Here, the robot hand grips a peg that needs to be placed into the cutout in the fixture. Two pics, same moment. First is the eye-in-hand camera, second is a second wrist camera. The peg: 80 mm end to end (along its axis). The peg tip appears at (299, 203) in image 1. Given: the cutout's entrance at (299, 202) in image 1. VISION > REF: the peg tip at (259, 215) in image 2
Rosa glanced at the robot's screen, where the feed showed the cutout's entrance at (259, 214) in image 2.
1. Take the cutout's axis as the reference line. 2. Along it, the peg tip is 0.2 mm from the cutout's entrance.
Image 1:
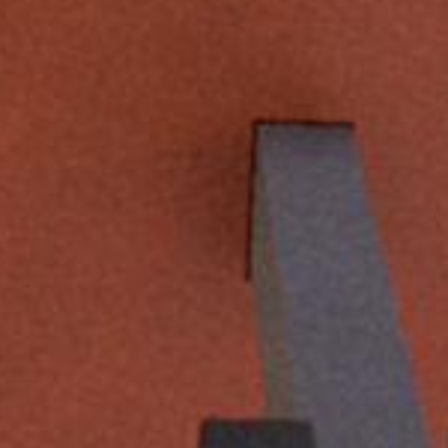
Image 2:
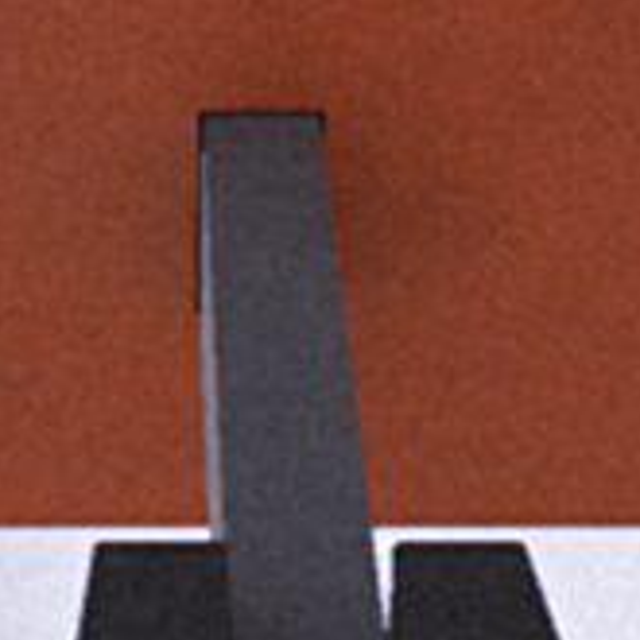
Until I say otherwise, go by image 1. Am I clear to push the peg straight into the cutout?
Yes. It's lined up and straight, so guide it straight in.
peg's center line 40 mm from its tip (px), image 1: (336, 416)
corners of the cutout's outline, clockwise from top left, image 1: (252, 119), (354, 121), (344, 284), (245, 282)
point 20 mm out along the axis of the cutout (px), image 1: (316, 296)
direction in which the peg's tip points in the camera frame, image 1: [-0.05, -0.31, 0.95]
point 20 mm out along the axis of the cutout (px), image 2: (270, 348)
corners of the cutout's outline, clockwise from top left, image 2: (197, 111), (325, 111), (319, 314), (195, 314)
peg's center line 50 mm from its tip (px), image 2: (290, 597)
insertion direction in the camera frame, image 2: [0.00, -0.51, 0.86]
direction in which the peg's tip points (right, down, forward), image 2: [0.00, -0.50, 0.86]
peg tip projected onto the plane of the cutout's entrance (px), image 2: (259, 214)
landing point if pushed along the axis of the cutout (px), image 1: (299, 202)
